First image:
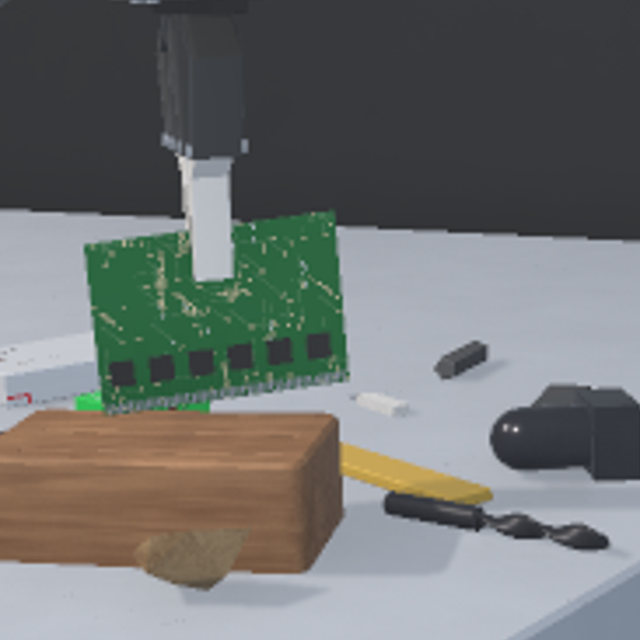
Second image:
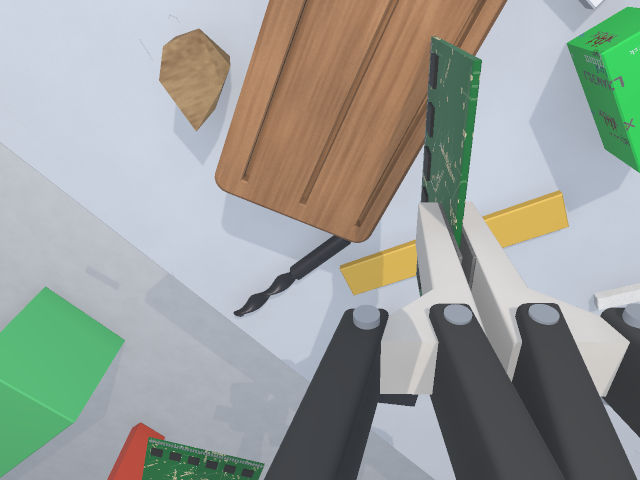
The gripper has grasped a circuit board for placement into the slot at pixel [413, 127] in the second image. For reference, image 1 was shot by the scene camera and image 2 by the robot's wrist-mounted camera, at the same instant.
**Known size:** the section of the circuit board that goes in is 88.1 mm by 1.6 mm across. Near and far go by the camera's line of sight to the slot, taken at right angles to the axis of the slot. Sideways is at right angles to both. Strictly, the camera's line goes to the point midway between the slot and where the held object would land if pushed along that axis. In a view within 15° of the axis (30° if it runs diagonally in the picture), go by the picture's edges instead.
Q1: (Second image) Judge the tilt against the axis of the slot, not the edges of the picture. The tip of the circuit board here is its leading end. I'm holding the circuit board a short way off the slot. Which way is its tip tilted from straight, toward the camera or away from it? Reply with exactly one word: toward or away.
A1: away

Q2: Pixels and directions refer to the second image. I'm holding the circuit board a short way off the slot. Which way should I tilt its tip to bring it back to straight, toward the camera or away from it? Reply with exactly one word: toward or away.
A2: toward

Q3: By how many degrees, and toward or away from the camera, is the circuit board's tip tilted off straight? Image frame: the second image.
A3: 3 degrees, away from the camera.

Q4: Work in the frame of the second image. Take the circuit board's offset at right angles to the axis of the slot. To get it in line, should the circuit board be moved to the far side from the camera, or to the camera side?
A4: To the camera side, 16 mm.

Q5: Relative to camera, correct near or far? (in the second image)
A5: Near

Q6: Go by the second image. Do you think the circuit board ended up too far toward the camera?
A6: No

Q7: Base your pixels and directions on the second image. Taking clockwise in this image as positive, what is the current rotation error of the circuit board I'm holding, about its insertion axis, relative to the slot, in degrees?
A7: -26°

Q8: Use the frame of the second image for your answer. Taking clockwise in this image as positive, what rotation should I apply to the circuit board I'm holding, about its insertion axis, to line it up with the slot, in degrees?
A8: +26°
